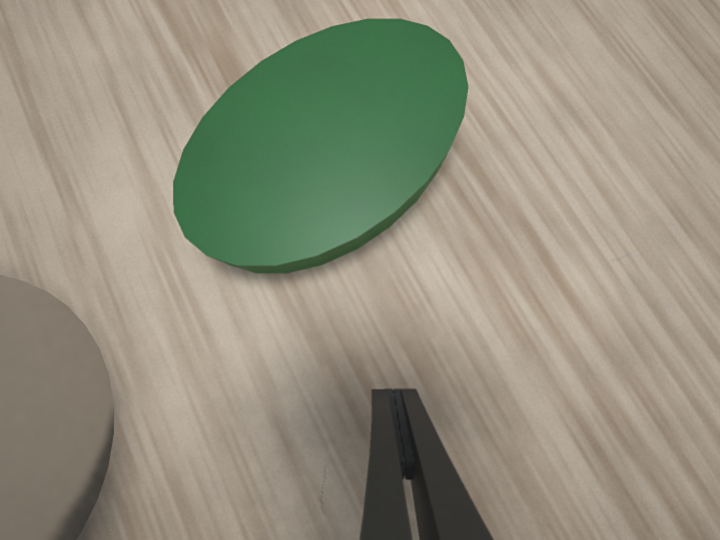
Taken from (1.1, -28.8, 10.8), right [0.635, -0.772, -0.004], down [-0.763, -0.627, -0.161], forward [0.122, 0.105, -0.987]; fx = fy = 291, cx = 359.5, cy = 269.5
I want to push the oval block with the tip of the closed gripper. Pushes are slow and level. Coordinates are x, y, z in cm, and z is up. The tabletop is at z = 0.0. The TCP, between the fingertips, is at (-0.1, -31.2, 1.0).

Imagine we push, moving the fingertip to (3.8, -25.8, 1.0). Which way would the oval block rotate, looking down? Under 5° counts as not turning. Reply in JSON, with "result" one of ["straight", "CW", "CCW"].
{"result": "straight"}

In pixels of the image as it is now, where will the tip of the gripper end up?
(344, 203)
